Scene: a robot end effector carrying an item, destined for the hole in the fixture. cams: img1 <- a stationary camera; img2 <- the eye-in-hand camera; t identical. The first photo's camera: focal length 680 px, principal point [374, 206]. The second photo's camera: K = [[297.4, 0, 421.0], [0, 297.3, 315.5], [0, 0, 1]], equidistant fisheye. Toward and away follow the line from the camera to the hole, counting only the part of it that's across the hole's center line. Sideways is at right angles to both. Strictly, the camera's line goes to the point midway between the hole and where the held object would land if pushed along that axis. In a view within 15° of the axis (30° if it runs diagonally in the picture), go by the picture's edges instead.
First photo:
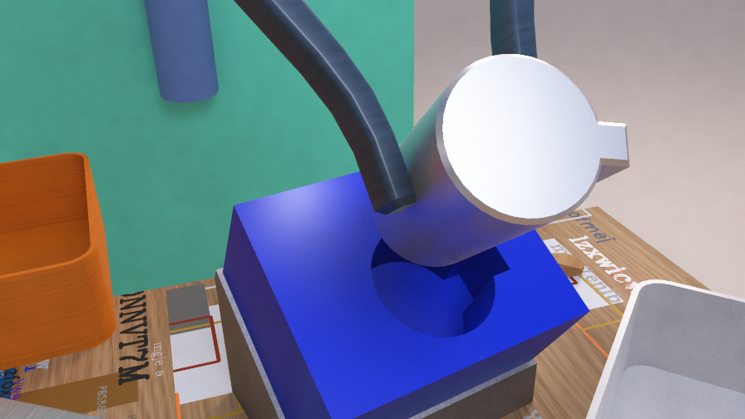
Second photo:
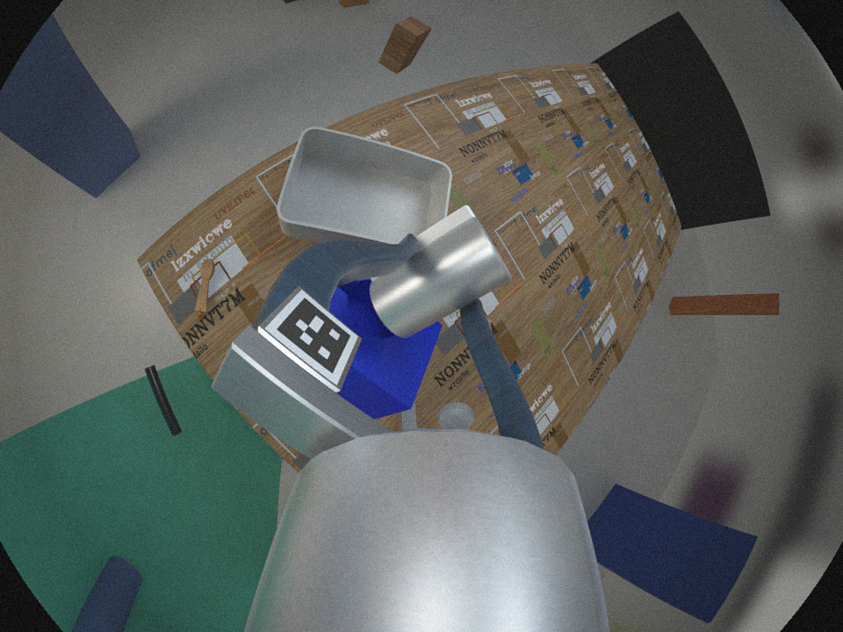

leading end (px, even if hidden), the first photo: [430, 205]
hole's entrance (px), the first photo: [434, 276]
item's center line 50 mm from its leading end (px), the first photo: [490, 160]
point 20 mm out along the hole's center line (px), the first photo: [455, 246]
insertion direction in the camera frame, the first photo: [-0.25, 0.55, 0.80]
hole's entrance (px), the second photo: [376, 308]
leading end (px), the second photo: [390, 308]
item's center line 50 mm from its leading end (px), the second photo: [463, 264]
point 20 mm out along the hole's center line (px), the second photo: [392, 294]
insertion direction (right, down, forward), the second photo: [-0.63, 0.41, 0.66]
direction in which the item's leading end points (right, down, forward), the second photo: [-0.81, 0.46, 0.35]
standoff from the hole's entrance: 24.0 mm
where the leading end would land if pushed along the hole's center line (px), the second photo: [370, 324]
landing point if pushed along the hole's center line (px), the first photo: [408, 243]

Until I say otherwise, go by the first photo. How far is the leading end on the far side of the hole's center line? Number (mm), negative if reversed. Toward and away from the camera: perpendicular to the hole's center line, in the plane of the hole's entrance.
5.7

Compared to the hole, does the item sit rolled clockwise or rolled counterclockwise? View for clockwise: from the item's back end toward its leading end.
clockwise

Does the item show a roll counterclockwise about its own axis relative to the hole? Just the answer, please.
no

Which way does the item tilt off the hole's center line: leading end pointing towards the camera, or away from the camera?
away

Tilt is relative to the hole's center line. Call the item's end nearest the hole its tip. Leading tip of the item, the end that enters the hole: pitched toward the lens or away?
Away

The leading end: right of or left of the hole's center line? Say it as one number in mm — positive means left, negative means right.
13.3

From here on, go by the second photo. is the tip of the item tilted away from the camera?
no

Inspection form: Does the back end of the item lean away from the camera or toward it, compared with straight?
The back end leans 20° away from the camera.
